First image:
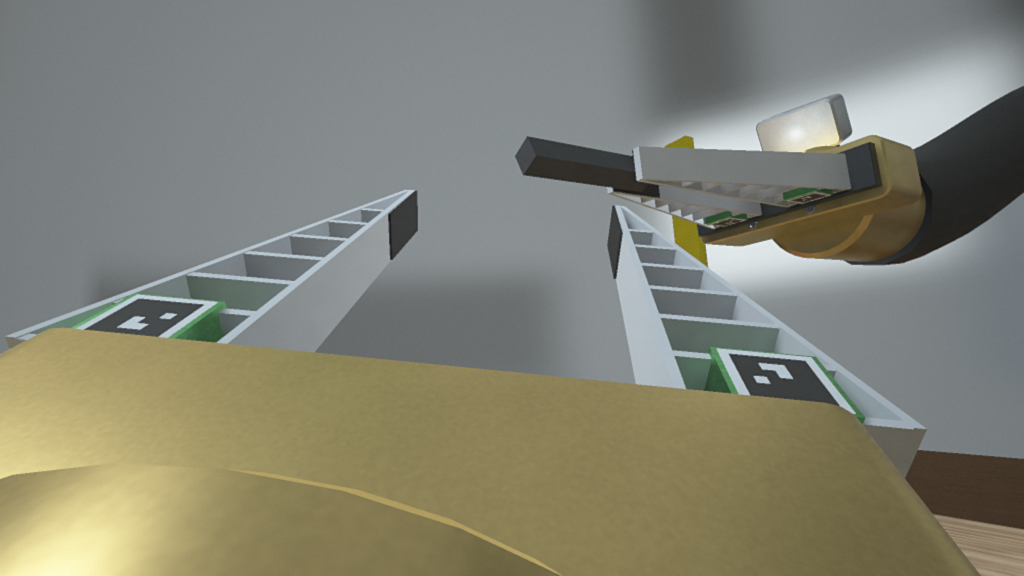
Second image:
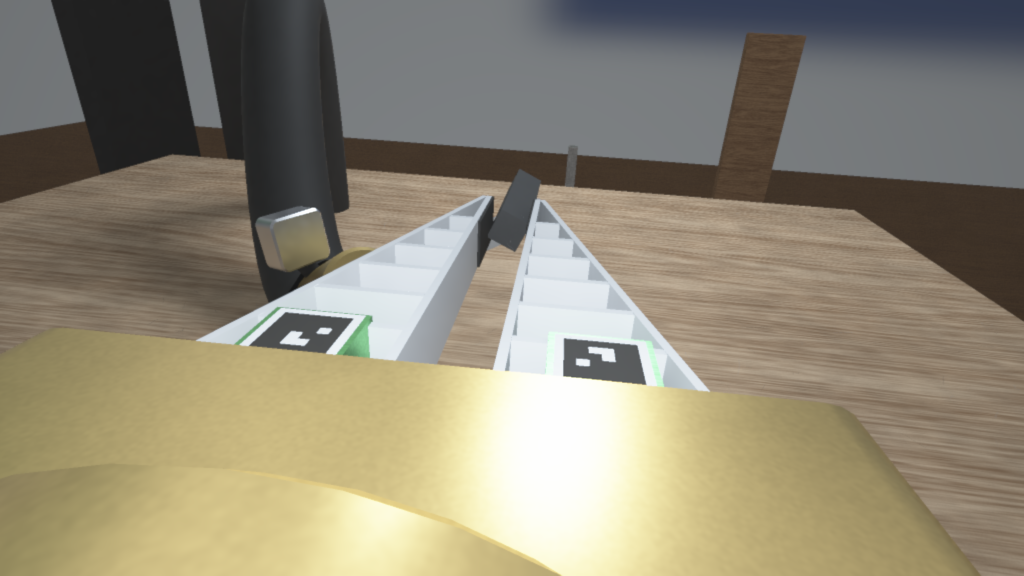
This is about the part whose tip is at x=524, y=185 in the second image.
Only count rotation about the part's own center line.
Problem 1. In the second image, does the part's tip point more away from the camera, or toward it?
away
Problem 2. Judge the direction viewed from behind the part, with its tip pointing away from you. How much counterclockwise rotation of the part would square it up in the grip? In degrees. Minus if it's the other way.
25.3
